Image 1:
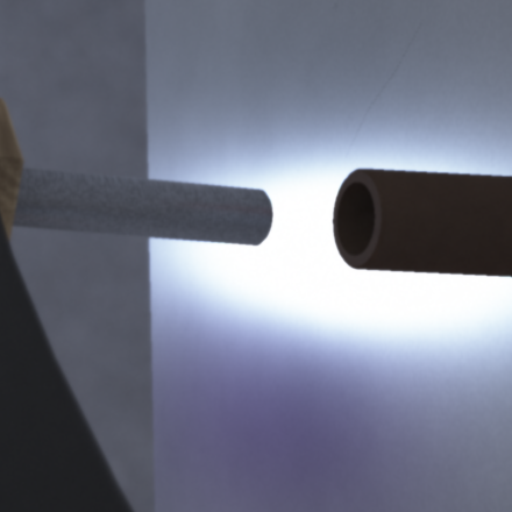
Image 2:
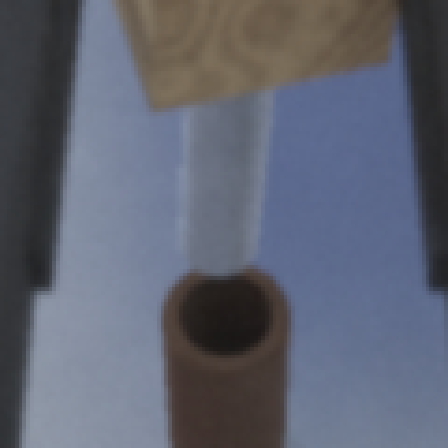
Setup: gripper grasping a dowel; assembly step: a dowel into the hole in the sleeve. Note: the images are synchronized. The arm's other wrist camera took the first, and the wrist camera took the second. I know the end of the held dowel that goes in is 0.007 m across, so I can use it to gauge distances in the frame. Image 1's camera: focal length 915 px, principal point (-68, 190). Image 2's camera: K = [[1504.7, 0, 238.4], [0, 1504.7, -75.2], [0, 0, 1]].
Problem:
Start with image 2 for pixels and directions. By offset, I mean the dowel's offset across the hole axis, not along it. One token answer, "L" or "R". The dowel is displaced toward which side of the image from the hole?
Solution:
L
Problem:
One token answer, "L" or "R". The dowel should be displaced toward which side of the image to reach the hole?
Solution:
R
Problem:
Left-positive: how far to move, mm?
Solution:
-0.6 mm
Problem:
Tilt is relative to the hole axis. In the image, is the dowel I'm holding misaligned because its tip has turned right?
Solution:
No
